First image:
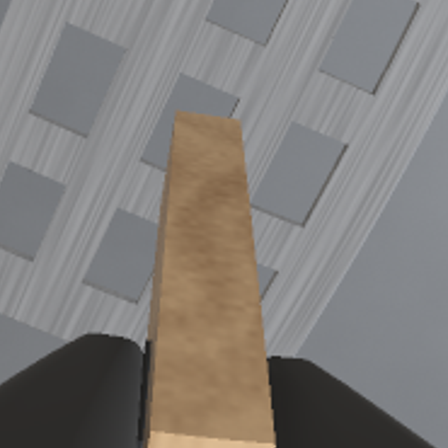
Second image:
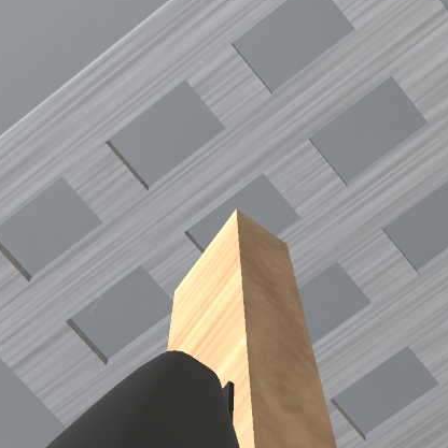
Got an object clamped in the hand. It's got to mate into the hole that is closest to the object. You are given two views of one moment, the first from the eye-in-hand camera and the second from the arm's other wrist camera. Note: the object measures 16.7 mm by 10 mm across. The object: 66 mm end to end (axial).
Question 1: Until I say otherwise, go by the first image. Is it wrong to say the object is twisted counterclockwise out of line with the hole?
No
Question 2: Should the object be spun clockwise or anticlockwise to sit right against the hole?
clockwise
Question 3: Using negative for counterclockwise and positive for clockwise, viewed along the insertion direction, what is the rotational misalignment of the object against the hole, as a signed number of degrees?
-15°
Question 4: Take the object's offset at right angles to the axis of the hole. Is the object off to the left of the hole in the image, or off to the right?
It's off to the right.
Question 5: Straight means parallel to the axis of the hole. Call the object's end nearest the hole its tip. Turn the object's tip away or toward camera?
away
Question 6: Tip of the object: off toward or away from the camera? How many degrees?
Toward, 5°
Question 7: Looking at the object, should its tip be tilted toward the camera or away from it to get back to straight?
away
